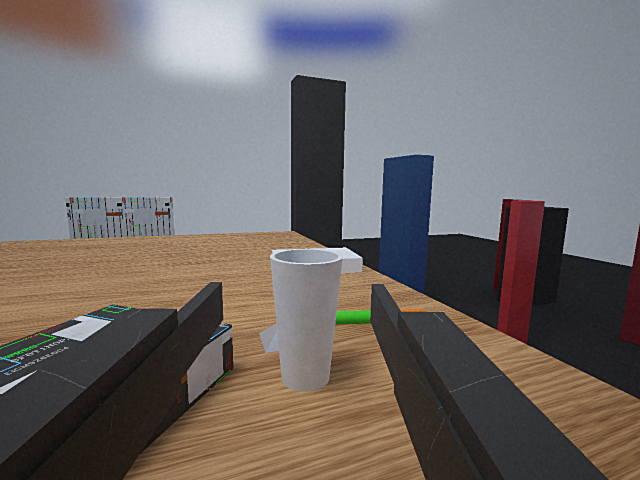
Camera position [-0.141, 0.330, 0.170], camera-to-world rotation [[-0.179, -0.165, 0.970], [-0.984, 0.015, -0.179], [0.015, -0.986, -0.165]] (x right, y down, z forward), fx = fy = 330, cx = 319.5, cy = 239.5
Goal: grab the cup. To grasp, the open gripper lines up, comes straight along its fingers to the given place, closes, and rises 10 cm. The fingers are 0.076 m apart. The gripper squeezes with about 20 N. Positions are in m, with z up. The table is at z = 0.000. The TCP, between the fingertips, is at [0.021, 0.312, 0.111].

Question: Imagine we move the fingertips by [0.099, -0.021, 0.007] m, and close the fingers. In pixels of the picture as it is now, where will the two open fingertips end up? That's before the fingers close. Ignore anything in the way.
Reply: [262, 249] and [355, 250]

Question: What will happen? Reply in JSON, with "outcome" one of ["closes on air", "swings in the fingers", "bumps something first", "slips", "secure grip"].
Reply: {"outcome": "secure grip"}

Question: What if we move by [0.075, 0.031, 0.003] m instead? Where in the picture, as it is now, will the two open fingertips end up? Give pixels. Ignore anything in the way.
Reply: [190, 263] and [295, 264]

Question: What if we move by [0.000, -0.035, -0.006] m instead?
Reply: [290, 307] and [431, 309]

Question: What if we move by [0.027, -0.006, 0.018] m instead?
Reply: [238, 254] and [366, 256]

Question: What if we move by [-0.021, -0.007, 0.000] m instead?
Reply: [233, 314] and [398, 316]
